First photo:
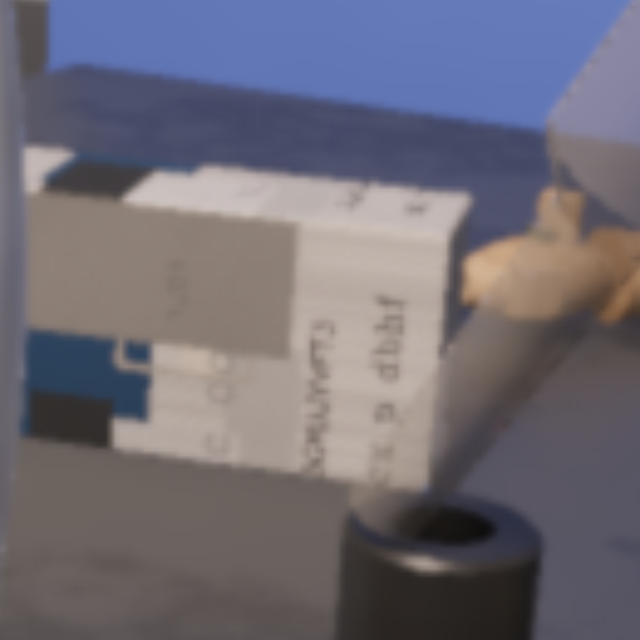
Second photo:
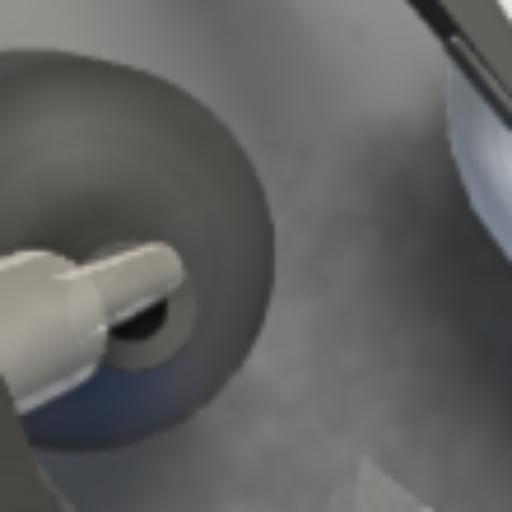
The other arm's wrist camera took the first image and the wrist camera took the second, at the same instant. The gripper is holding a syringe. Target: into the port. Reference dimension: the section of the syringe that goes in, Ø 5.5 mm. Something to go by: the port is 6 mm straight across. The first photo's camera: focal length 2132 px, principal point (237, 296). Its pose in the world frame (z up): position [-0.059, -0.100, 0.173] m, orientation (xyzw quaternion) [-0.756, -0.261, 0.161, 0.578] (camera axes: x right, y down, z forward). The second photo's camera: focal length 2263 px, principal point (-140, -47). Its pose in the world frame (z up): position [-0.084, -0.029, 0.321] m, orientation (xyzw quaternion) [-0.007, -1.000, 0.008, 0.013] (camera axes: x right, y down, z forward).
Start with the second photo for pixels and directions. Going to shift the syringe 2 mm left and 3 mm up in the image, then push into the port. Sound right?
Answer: Not yet. That move goes the wrong way. Tilt the syringe's back end 30° right and 3° up in the image, pivoting on its tip. Shift the syringe 2 mm left and 3 mm down in the image. Then slide it straight in.
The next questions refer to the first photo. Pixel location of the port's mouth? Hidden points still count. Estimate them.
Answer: (443, 524)
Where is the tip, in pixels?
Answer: (383, 511)
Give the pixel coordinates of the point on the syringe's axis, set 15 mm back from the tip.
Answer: (533, 314)
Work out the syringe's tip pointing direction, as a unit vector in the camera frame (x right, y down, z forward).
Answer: [-0.49, 0.73, 0.48]
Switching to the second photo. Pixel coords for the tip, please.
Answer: (158, 269)
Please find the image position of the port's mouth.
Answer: (133, 307)
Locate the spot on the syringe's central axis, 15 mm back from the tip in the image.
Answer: (89, 300)
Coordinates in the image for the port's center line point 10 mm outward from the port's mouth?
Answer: (151, 324)
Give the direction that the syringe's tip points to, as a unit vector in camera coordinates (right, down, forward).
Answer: [0.48, -0.04, 0.88]
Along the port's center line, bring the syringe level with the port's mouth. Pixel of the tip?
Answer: (156, 267)
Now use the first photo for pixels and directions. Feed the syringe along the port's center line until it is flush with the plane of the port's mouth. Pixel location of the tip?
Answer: (381, 532)
